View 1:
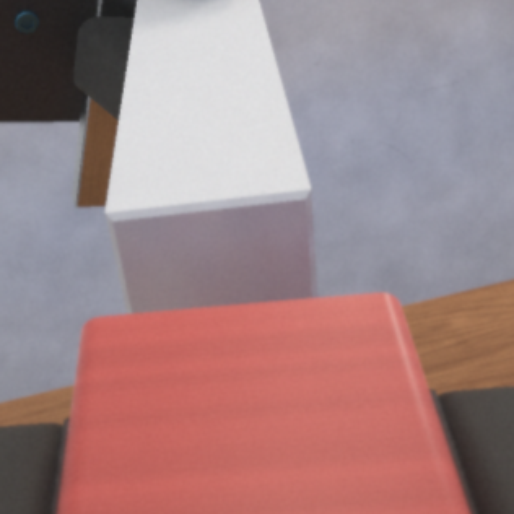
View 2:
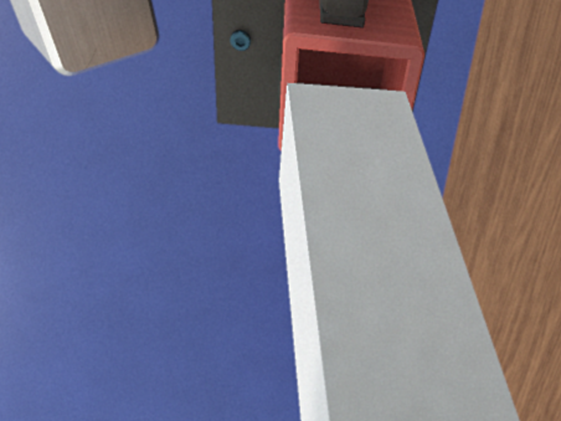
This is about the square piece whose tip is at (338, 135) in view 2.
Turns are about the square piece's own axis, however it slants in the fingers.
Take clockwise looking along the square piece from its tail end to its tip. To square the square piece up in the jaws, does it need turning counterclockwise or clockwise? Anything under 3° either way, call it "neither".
Counterclockwise
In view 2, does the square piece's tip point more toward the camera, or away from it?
Away
